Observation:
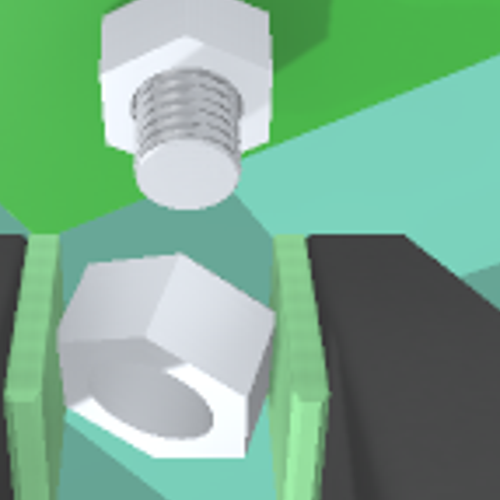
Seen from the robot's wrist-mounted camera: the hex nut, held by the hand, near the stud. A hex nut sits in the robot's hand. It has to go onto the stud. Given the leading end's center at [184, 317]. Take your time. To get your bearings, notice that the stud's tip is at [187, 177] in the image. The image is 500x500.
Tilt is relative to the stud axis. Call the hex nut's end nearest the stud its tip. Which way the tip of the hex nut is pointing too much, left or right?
It points too much to the right.
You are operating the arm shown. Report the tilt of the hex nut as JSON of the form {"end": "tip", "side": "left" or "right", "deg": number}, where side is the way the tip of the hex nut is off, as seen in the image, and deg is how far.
{"end": "tip", "side": "right", "deg": 19.3}
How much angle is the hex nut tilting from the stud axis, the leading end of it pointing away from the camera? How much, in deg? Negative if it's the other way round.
-1.2
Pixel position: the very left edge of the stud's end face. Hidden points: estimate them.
[135, 178]
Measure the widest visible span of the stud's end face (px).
104
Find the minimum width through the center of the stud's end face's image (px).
70
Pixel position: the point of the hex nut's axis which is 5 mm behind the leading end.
[158, 378]
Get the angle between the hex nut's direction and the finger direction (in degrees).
26.3
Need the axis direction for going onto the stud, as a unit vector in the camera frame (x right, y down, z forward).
[0.00, -0.80, 0.60]
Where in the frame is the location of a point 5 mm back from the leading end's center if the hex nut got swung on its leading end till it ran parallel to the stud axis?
[184, 381]
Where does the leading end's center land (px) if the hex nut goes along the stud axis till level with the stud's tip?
[182, 172]
